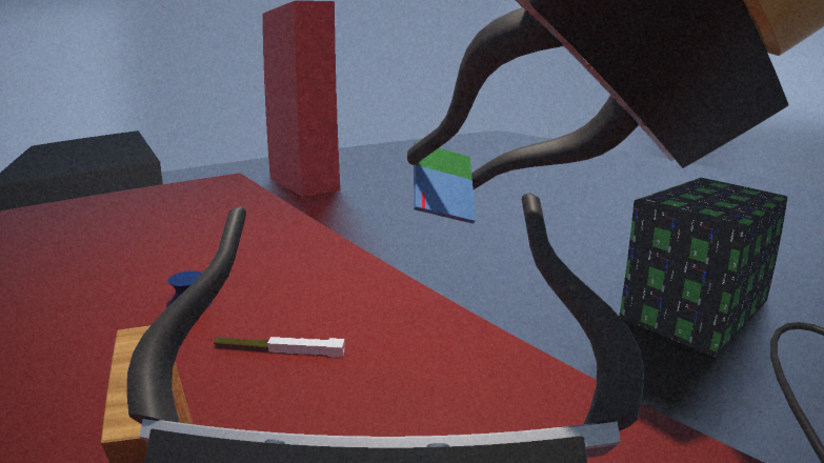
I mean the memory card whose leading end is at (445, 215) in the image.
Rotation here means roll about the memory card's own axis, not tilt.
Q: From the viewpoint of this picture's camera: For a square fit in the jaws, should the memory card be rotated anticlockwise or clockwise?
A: Clockwise
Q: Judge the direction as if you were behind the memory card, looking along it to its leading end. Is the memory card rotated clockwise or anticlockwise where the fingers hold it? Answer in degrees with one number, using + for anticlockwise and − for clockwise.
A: -20
